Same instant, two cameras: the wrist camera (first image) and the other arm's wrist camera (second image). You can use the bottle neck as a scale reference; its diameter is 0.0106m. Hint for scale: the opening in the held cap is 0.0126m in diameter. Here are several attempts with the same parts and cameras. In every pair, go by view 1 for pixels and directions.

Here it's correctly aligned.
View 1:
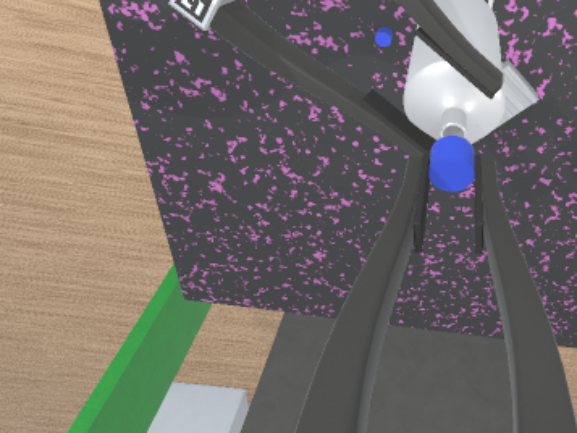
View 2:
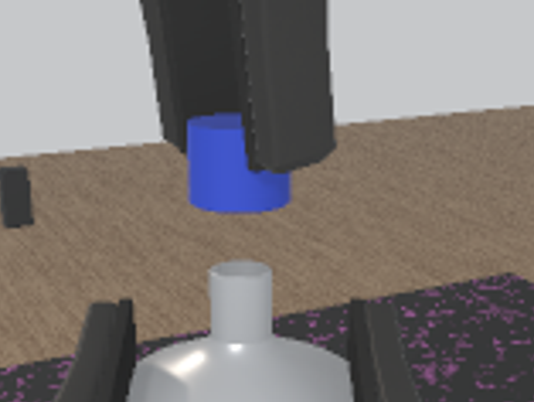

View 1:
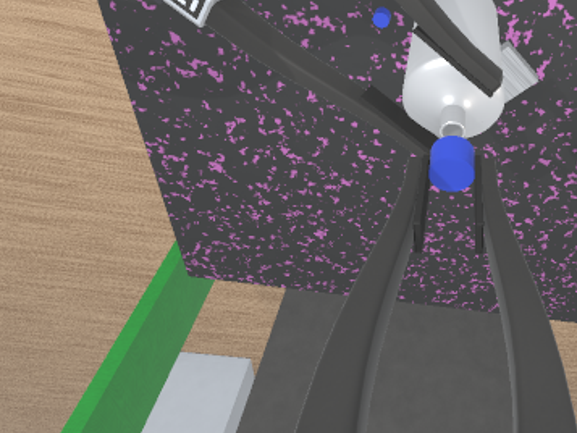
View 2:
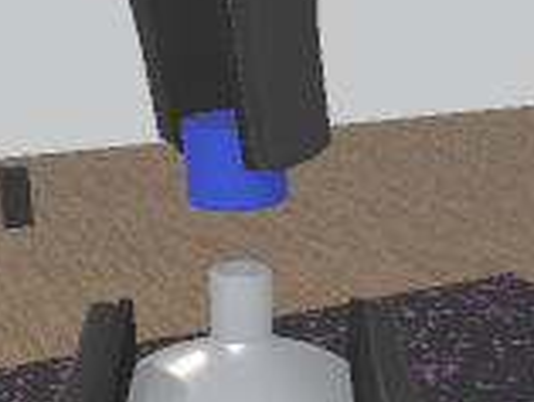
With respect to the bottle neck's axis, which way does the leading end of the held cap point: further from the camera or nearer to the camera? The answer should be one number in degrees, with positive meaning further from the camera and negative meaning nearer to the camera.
3

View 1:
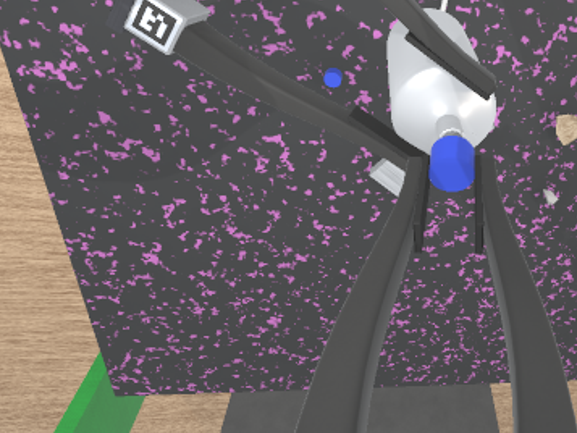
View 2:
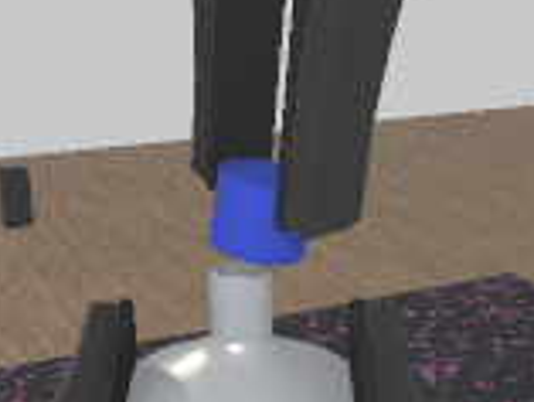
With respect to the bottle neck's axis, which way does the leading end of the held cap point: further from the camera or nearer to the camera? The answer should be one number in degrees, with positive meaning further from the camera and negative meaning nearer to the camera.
-4

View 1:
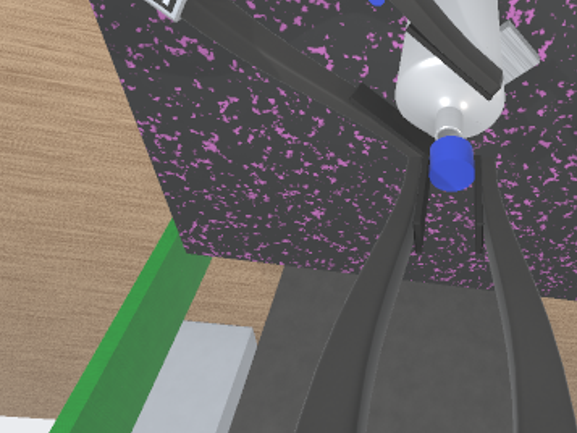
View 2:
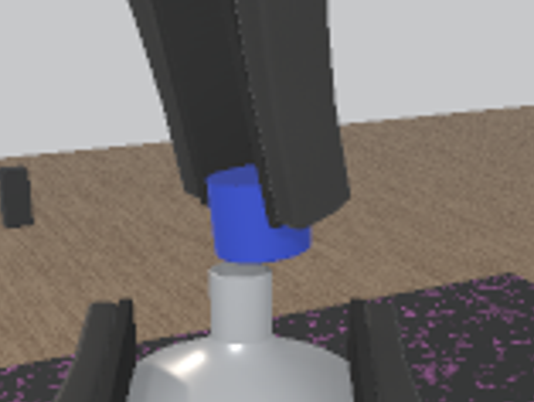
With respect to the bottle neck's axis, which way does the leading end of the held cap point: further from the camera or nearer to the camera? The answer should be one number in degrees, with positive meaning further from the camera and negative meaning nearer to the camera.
5
